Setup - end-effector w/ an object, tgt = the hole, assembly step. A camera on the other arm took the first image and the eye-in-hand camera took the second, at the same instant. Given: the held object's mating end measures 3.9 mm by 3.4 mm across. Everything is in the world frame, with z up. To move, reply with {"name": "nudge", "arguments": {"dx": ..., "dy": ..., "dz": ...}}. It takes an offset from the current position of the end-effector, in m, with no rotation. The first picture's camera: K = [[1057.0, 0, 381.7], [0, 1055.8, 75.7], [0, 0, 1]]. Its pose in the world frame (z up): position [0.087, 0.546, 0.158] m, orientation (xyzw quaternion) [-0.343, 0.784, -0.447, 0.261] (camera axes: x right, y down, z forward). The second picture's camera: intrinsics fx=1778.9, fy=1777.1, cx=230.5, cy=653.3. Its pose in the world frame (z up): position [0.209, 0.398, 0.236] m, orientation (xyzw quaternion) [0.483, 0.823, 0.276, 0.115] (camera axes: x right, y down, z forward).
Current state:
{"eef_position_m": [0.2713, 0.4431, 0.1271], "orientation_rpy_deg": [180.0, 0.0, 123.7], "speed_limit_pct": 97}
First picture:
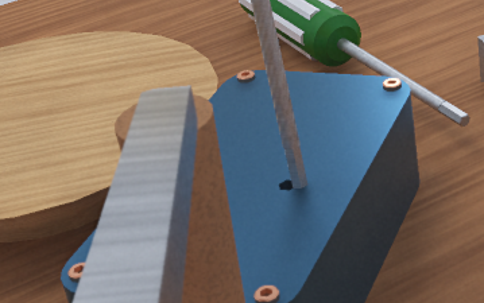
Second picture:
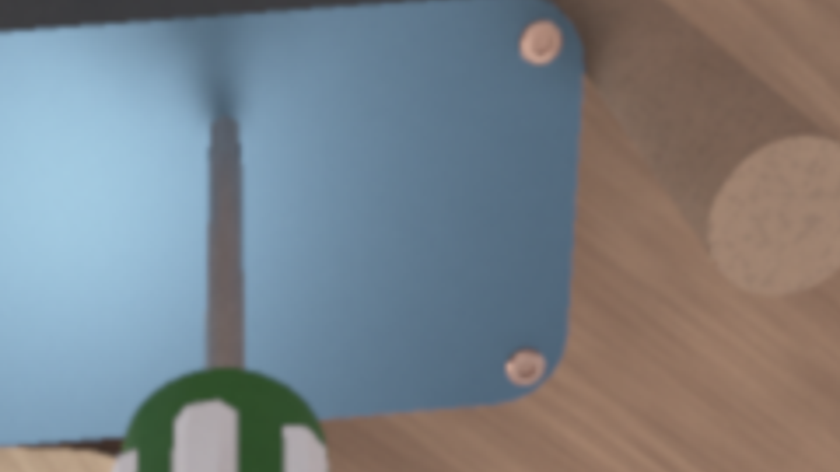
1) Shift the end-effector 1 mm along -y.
{"name": "nudge", "arguments": {"dx": 0.0000, "dy": -0.0010, "dz": 0.0000}}

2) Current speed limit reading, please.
97%

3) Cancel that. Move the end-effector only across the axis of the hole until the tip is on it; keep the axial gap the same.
{"name": "nudge", "arguments": {"dx": 0.0027, "dy": 0.0016, "dz": 0.0000}}
